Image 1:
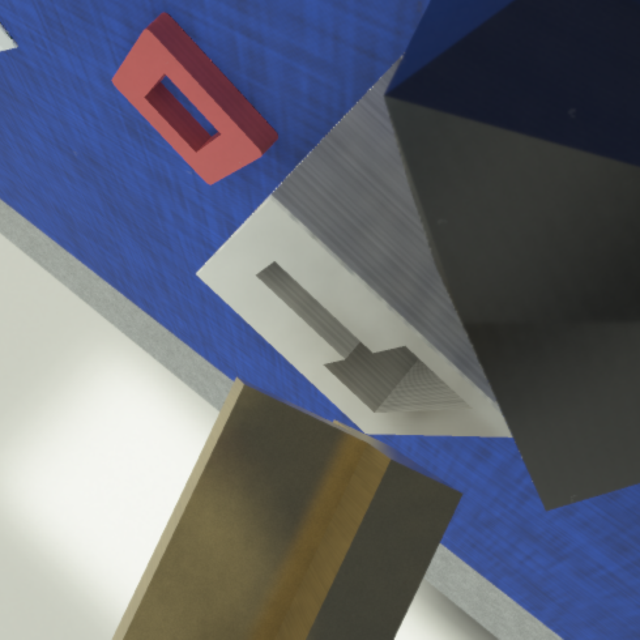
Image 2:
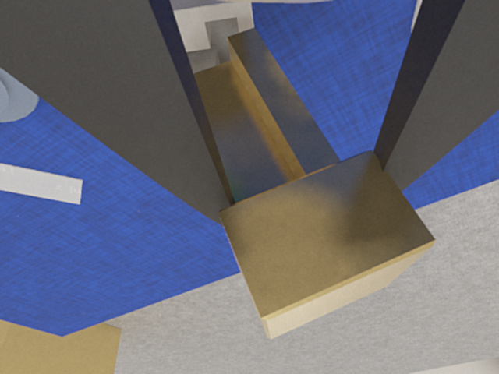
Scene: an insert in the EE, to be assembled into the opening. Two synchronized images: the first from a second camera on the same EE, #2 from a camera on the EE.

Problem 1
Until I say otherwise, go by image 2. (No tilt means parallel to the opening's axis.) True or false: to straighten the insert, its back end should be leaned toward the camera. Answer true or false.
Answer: true

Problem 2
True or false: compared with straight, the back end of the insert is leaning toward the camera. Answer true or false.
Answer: false

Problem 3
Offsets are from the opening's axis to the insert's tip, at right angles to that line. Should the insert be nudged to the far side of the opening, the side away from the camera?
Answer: Yes

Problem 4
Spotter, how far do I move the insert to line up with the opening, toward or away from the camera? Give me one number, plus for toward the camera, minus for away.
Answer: -2.3 mm

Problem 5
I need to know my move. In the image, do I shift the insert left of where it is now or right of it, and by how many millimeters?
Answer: Left of it, 7.9 mm

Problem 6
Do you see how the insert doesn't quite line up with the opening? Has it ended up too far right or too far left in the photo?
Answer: It's ended up too far right.

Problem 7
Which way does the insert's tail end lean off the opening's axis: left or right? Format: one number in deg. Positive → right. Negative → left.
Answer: 20

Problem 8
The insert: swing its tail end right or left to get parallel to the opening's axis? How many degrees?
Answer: Left, 20°

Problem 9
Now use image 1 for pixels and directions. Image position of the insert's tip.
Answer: (331, 423)

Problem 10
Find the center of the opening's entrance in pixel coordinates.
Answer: (340, 339)

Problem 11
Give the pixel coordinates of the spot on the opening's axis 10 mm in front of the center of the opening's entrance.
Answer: (305, 380)

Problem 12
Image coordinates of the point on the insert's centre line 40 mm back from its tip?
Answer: (232, 630)

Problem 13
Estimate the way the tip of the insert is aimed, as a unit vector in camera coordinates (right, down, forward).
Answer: [0.43, -0.90, 0.01]

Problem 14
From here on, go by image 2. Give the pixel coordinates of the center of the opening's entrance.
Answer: (203, 62)

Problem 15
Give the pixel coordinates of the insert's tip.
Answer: (220, 73)

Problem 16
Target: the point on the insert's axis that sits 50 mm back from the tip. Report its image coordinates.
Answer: (265, 159)

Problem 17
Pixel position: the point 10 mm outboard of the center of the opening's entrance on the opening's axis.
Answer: (203, 74)

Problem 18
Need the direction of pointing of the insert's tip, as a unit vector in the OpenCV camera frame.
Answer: [-0.38, -0.80, 0.46]

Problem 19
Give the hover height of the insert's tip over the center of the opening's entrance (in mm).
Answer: 12.6 mm

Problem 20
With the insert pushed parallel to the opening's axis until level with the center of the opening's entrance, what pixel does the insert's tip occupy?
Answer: (220, 58)

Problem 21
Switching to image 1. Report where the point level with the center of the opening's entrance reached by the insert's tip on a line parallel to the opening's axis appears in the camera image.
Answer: (375, 370)

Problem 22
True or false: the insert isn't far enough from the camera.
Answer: False

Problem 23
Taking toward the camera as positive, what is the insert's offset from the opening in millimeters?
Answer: -1.4 mm
